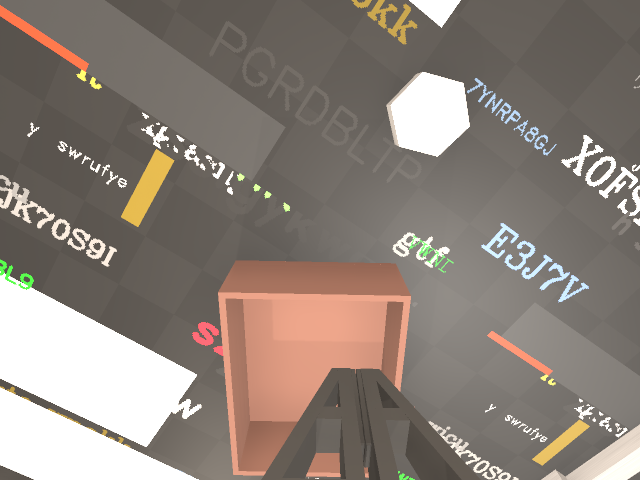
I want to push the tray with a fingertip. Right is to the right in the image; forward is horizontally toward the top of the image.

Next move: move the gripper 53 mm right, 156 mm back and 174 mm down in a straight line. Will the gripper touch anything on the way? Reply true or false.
true
